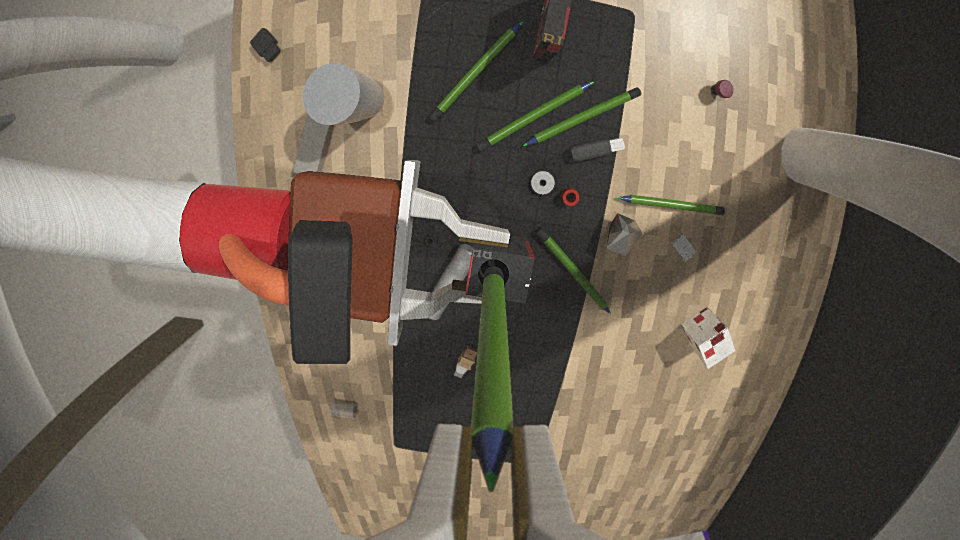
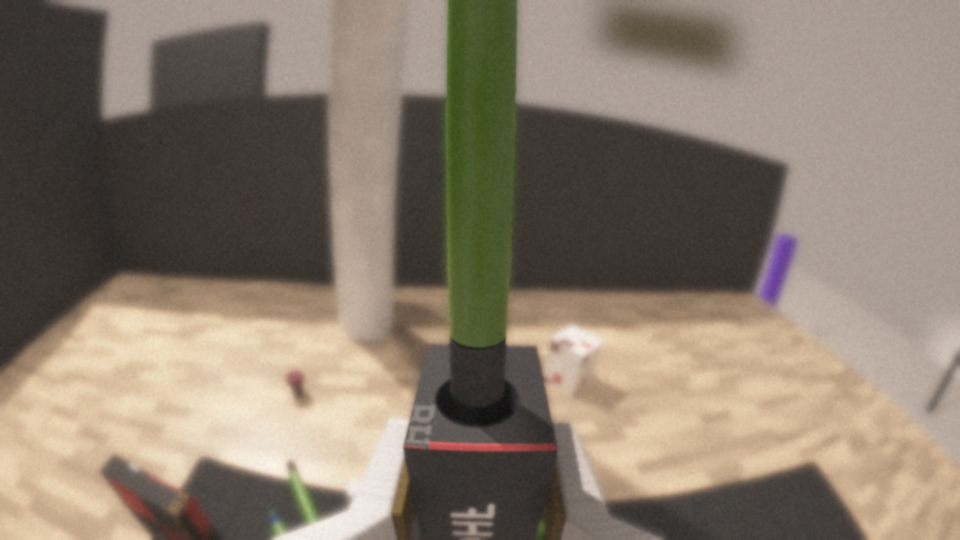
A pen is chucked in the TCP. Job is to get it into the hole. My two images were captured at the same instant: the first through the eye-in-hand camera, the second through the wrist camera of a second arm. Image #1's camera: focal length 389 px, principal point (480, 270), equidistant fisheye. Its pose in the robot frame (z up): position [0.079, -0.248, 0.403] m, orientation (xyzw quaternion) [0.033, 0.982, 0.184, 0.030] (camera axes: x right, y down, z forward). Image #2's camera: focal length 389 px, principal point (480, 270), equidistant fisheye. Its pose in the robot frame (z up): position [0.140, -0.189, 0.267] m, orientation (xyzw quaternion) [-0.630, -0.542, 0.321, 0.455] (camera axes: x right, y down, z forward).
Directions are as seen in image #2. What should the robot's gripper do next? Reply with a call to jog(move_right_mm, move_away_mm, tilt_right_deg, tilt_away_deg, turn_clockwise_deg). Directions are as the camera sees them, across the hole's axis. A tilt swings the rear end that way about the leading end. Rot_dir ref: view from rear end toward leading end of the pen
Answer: jog(0.0, 0.0, 0, 0, 0)

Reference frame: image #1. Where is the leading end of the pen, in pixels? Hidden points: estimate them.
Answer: (493, 275)

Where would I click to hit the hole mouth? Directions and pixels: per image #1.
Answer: (493, 274)

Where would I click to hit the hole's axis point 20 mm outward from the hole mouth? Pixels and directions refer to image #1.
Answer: (493, 287)

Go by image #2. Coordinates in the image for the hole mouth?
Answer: (477, 397)

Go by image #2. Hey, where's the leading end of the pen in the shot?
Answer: (477, 392)

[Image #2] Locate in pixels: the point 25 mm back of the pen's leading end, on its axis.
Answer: (478, 268)

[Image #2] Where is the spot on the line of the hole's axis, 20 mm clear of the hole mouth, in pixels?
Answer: (478, 304)

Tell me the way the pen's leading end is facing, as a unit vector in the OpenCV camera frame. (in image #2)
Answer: [-0.01, 0.92, 0.38]

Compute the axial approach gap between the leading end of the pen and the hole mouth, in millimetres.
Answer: 1.3

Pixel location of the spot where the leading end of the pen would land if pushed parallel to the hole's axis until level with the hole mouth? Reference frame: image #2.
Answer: (477, 397)

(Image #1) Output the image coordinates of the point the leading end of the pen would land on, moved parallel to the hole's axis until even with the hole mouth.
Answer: (493, 274)
